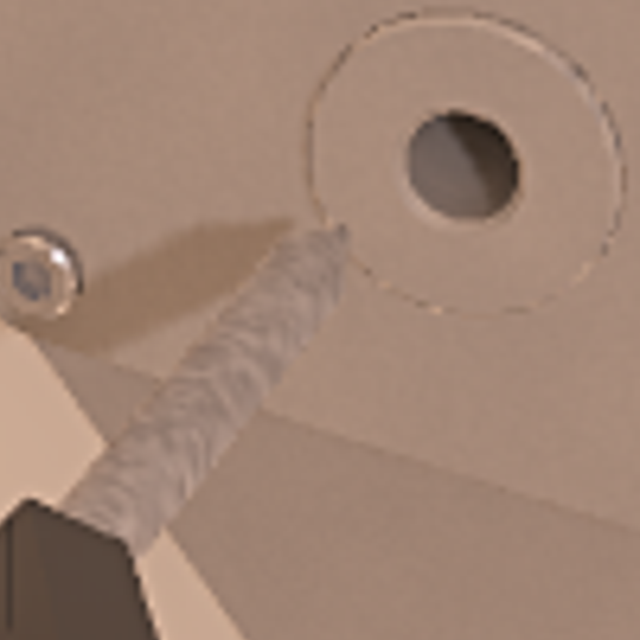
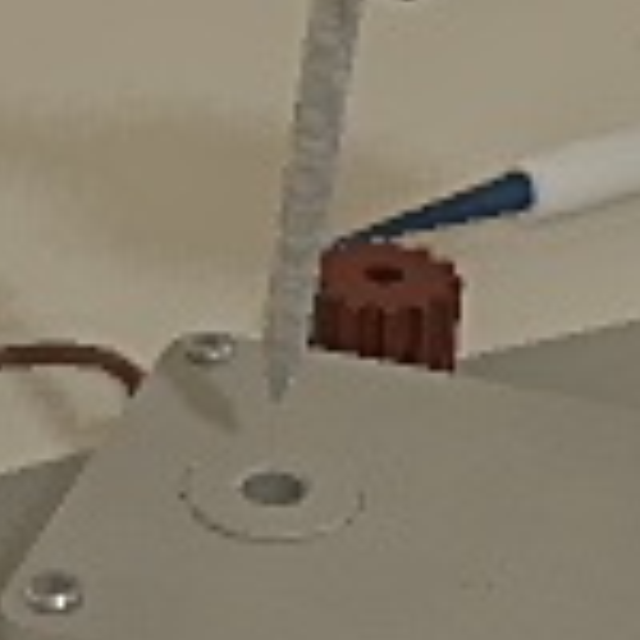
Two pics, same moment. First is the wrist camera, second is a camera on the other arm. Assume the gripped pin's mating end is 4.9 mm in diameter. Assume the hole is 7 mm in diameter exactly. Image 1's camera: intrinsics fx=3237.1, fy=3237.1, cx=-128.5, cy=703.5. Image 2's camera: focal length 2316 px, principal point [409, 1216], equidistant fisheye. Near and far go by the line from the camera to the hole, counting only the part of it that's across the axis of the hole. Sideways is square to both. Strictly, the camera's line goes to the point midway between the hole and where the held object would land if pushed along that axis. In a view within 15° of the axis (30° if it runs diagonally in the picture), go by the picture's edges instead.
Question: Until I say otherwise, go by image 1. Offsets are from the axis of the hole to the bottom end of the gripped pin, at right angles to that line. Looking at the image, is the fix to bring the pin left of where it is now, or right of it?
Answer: The fix is to bring it right.
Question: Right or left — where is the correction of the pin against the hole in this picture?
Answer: Right
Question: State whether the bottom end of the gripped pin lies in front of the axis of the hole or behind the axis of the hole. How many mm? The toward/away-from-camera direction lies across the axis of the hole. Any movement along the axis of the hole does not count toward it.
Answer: behind, 3 mm
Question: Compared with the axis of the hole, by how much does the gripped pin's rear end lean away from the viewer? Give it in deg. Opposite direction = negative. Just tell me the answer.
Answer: -6.4
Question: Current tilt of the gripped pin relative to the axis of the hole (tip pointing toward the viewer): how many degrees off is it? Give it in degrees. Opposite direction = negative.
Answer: -6.4
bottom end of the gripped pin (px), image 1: [342, 231]
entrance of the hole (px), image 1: [458, 172]
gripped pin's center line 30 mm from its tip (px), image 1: [170, 444]
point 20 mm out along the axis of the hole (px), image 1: [338, 326]
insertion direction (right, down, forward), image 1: [0.46, -0.54, 0.70]
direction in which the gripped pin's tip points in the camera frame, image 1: [0.41, -0.48, 0.78]
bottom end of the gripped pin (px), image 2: [275, 401]
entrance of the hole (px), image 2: [273, 484]
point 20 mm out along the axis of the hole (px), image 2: [280, 326]
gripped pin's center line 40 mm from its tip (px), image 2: [324, 81]
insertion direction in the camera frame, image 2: [-0.07, 0.62, 0.78]
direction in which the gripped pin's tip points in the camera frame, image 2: [-0.15, 0.55, 0.82]
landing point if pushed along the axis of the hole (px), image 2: [272, 462]
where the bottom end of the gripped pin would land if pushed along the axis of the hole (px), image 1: [389, 172]
